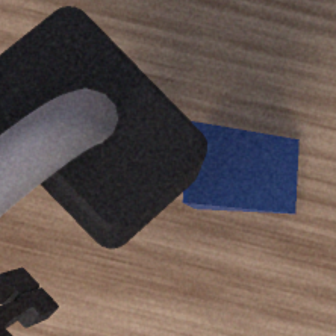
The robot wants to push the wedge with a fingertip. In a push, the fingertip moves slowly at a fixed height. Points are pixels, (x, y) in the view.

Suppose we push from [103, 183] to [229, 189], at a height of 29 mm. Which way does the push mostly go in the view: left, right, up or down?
right

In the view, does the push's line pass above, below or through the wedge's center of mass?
Below it

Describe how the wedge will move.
It slides, and turns counterclockwise by about 50° (seen from above).
